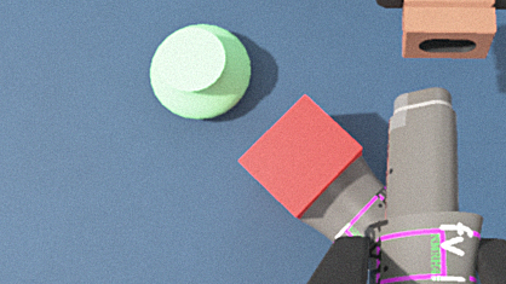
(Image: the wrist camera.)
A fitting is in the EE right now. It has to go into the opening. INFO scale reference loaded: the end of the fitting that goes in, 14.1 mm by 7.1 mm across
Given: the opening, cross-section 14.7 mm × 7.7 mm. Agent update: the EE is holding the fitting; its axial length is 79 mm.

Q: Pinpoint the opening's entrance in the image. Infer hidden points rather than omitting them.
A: x=447, y=45

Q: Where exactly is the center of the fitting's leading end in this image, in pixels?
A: x=422, y=98

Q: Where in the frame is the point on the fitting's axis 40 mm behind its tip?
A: x=421, y=263

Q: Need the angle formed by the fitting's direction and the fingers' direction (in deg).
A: 48°

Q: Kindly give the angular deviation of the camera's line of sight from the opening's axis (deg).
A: 63°

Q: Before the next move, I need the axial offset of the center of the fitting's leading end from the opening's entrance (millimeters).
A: 16.5 mm

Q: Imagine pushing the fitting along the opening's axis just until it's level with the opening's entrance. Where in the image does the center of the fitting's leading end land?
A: x=422, y=36

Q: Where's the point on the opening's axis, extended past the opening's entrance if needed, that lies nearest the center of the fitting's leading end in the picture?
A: x=449, y=106

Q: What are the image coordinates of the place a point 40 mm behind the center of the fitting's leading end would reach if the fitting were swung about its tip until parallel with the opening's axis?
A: x=424, y=271

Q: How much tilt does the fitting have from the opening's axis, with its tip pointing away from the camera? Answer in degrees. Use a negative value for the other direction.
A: 12

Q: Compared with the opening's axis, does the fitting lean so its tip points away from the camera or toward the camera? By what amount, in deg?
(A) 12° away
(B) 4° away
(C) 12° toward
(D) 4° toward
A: A

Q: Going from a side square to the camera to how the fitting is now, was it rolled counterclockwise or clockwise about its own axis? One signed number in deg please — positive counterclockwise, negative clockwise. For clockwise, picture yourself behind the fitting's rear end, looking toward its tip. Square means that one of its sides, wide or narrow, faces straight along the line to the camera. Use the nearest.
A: 22

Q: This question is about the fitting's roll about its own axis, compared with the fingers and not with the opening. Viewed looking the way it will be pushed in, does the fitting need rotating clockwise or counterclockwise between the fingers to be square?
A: clockwise

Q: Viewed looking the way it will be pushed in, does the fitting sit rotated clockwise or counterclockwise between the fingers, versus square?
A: counterclockwise

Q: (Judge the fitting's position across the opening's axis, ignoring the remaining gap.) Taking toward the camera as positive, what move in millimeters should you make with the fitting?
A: -5.8 mm

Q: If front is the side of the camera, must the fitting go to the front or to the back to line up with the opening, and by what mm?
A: To the back, 5.8 mm.

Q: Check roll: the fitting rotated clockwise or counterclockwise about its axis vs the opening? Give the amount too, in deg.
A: counterclockwise, 26°

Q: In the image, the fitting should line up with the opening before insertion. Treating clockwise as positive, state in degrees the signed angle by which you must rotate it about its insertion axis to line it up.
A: +26°

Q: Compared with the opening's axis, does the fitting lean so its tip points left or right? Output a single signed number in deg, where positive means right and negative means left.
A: 1
